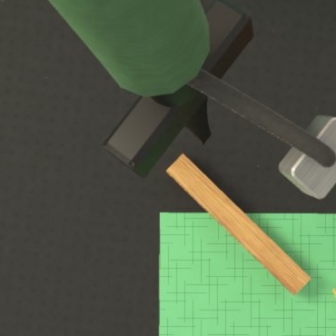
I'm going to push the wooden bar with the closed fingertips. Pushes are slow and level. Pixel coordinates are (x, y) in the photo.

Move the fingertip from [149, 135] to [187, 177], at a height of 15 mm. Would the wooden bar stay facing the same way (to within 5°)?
Yes.
